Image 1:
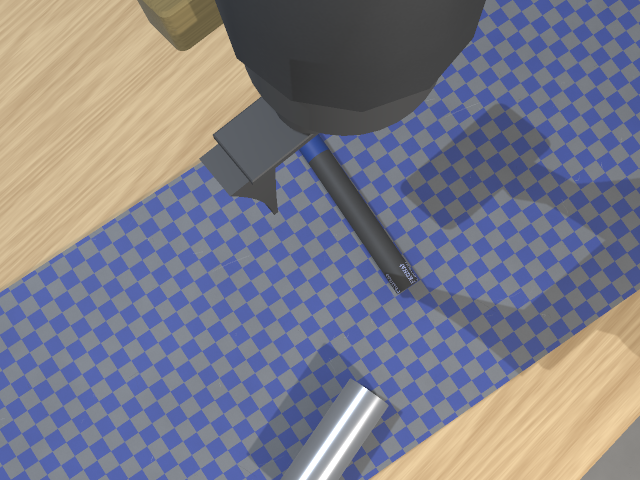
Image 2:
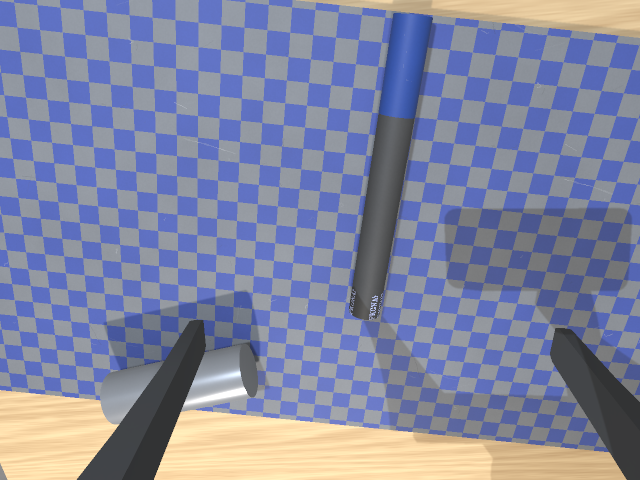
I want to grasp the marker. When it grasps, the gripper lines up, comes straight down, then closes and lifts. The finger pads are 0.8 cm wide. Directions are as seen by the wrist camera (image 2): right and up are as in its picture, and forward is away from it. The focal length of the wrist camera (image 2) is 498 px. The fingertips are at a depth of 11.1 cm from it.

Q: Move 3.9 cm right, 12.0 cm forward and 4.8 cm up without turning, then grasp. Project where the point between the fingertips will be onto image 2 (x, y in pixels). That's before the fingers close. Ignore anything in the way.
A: [430, 182]

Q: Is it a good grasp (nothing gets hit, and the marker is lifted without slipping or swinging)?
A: Yes.

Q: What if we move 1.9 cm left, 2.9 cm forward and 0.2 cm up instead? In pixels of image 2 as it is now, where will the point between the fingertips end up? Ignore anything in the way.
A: [298, 309]

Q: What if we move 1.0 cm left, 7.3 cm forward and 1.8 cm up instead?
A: [327, 250]

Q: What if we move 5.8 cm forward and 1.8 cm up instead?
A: [357, 250]

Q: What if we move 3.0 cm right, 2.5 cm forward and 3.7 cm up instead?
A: [476, 182]
